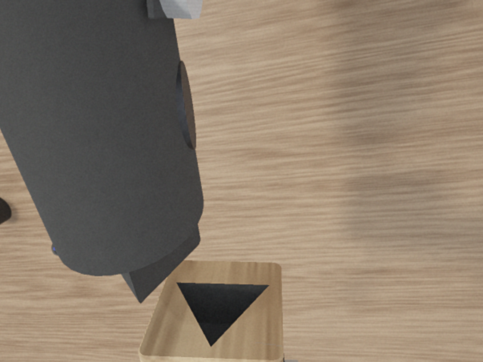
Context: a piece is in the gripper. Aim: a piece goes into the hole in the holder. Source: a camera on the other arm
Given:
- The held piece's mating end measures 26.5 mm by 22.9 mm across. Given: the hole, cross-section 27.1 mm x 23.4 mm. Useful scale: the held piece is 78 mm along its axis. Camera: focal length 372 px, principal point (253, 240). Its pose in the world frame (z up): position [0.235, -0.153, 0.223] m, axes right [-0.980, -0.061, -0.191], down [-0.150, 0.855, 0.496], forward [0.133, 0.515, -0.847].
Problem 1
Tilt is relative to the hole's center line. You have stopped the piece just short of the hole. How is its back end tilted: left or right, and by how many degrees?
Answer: Left, 4.2°
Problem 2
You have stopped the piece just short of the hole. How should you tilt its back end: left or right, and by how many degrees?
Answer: Right, 4.2°
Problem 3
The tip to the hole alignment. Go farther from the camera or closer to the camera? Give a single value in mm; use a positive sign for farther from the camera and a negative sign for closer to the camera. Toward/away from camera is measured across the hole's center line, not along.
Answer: -6.8
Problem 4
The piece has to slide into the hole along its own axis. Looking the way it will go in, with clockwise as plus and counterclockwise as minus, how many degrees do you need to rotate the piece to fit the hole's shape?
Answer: +7.4°
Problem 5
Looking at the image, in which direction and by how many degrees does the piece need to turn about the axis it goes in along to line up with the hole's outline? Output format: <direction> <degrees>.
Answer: clockwise 7.4
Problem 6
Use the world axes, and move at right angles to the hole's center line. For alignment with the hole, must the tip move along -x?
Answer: Yes
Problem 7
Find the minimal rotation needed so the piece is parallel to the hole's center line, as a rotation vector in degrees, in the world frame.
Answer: [2, 0, -4]
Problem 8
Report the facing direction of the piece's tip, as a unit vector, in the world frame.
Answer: [-0.12, 0.99, -0.08]
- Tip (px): (150, 265)
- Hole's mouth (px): (219, 302)
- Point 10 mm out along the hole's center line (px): (217, 272)
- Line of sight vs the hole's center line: 48.0°
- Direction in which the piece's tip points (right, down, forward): [0.07, 0.83, 0.56]
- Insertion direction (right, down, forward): [0.00, 0.84, 0.54]
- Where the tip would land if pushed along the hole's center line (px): (155, 295)
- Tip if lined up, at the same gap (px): (217, 271)
